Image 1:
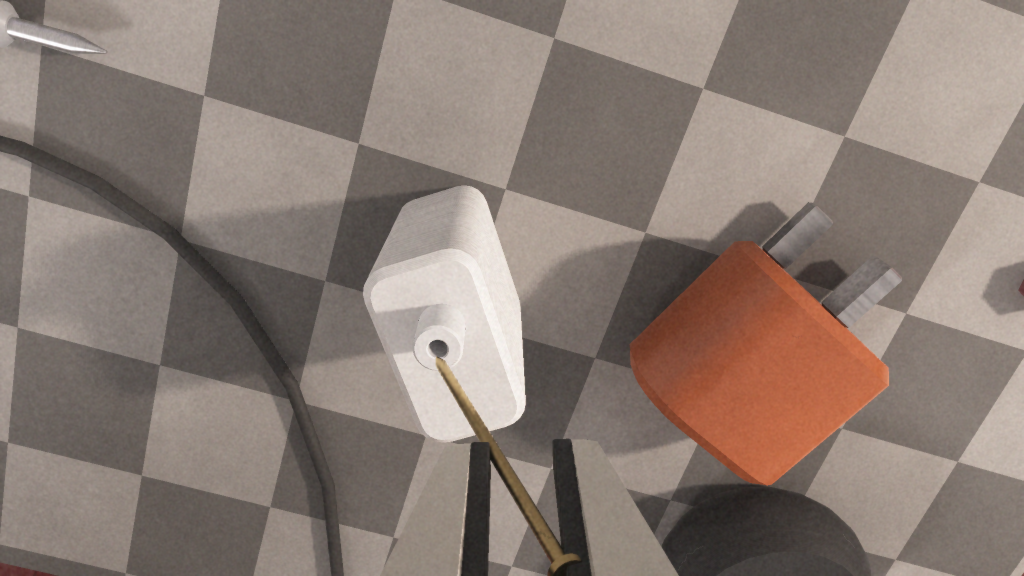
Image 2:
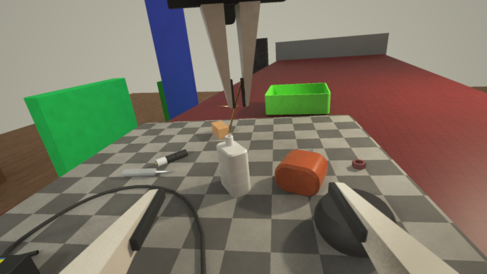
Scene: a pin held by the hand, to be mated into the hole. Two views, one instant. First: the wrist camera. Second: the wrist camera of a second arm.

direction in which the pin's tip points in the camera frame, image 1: [-0.34, -0.33, 0.88]
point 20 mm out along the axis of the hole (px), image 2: (226, 117)
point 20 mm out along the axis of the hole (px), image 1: (425, 411)
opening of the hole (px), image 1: (437, 349)
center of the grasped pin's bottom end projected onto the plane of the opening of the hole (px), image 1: (437, 351)
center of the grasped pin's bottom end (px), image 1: (436, 357)
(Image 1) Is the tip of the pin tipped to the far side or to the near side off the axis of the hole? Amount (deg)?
5° to the far side
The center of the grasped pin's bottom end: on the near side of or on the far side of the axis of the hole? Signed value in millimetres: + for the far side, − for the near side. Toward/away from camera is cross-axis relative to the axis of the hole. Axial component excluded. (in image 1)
0
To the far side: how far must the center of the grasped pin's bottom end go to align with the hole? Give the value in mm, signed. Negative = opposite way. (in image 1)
0
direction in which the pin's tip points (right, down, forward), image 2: [-0.24, 0.92, 0.30]
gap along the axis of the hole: 2 mm
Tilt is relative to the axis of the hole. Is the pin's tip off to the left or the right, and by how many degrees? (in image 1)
The left, 19°
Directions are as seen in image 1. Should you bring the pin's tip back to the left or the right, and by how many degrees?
The right, 19°
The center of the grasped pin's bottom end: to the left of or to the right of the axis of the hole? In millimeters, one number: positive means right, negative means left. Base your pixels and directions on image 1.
0
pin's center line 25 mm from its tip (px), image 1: (483, 434)
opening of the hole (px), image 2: (228, 136)
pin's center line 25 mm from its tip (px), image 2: (234, 110)
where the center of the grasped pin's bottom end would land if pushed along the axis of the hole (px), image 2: (228, 136)
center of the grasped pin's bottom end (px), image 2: (228, 134)
